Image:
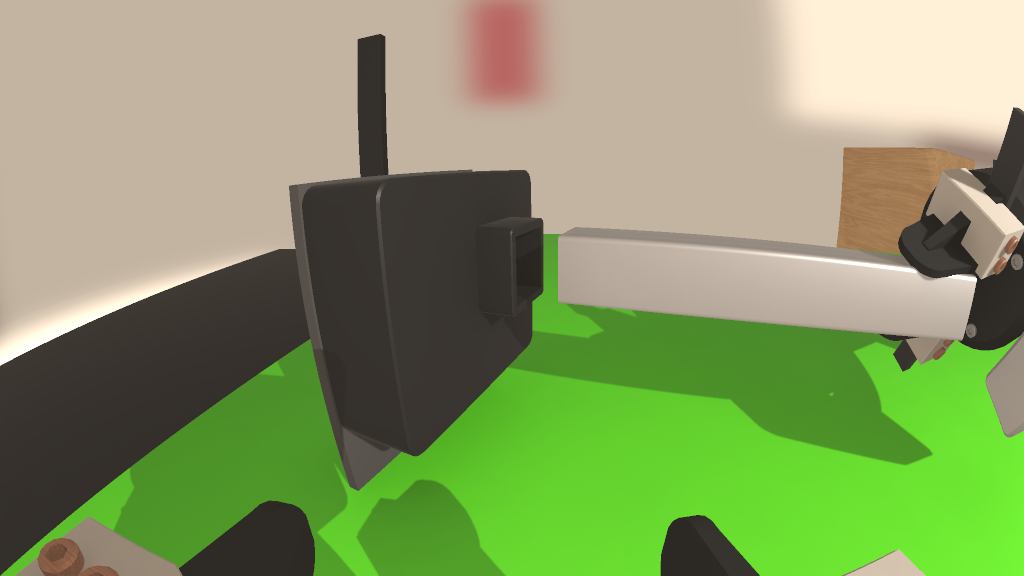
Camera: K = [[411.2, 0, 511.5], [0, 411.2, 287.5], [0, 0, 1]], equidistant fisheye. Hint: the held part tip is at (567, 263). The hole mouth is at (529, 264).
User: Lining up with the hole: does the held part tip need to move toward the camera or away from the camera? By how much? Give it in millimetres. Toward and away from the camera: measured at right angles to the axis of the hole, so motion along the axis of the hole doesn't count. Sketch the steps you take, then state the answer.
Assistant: Tip at (567, 263), hole at (529, 264)
Gap along the axis ≈ 13.2 mm
Pushed straight in, it lands at (527, 259)
Its miss has a component of 2.0 px toward the camera
Scale that way ≈ 1.13 px/mm
Offset = 2.0 / 1.13 = 1.8 mm
Final answer: 1.8 mm away

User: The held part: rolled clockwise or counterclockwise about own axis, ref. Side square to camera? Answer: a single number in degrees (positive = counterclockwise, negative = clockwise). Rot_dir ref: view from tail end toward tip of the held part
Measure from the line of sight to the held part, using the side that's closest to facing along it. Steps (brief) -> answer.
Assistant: Across its tip, its midline runs from (567, 294) to (567, 230)
Square to the camera, that would run from (565, 295) to (570, 230)
So it's rolled about 14° counterclockwise
Final answer: +14

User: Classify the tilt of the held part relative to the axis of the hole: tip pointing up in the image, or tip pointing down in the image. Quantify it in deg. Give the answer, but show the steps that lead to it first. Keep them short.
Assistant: Tip at (567, 263)
50 mm back along its center line: (733, 276)
If it were straight, that would be at (733, 278)
The difference has a component of 1.7 px up in the image
At about 3.51 px/mm, that's 1.7 / 3.51 = 0.5 mm
Its tail end leans asin(0.5 / 50) = 1° that way, so its tip points down in the image
Final answer: 1° down

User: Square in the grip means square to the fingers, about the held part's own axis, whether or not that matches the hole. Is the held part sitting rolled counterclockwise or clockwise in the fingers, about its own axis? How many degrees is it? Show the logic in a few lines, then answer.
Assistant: Across its tip, its midline runs from (567, 294) to (567, 230)
Square in the fingers, that would run from (572, 285) to (563, 238)
So it's rolled about 31° clockwise
Final answer: 31° clockwise
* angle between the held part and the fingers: 22°
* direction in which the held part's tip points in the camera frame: [-0.91, -0.09, 0.39]
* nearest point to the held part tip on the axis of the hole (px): (569, 267)
